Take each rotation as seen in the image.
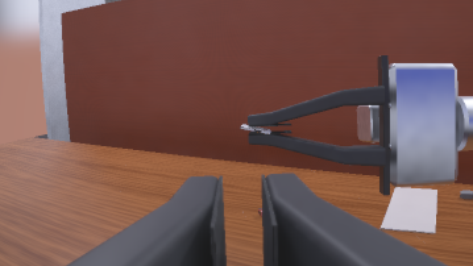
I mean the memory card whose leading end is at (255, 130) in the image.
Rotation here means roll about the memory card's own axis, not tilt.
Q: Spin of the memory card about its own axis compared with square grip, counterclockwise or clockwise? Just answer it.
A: clockwise
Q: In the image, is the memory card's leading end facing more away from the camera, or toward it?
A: toward
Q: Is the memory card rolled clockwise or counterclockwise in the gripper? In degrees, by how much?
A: clockwise, 12.6°
